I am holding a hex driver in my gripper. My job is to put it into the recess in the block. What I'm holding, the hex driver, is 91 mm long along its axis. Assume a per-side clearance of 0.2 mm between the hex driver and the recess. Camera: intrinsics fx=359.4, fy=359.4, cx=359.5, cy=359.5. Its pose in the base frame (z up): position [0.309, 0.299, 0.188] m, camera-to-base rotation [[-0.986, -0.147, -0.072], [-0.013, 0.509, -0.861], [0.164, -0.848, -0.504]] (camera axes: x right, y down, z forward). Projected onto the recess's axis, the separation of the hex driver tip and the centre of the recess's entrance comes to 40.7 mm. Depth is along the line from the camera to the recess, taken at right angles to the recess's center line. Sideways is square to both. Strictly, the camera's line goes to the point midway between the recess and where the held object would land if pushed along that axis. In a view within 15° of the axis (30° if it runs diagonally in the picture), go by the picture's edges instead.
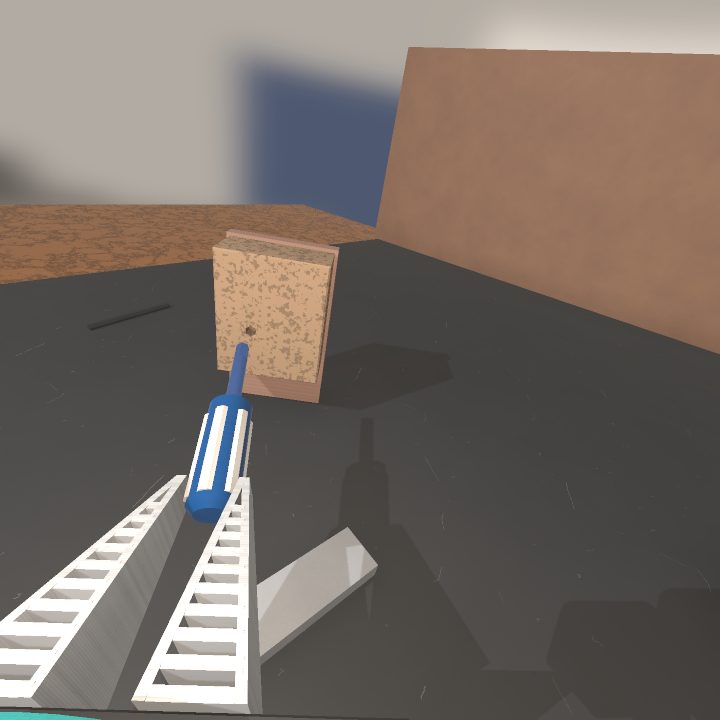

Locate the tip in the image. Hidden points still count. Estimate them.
(243, 346)
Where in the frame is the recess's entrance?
(250, 332)
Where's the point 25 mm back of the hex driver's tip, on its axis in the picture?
(236, 380)
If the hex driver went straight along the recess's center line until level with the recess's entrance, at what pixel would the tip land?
(261, 315)
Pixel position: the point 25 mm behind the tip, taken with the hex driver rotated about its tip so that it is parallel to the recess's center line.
(227, 371)
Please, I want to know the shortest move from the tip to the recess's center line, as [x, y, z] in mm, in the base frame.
[6.9, 0.0, -12.7]
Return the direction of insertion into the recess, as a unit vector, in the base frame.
[0.00, -1.00, 0.00]
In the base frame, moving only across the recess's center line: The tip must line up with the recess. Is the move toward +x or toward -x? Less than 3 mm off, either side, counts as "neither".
+x
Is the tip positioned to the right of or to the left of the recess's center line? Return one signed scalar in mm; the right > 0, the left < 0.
0.6
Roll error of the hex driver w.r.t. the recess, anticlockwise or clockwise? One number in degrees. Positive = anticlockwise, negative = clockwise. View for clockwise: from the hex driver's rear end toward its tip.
7
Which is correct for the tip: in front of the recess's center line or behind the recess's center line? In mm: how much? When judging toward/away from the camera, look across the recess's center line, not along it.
14.5 mm in front
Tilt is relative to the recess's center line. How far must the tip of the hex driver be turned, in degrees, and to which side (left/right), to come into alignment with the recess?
13 degrees, right
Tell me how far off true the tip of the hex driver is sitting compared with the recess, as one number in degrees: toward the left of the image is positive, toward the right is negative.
13°
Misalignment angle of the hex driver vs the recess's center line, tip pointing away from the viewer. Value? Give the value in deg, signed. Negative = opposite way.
-6
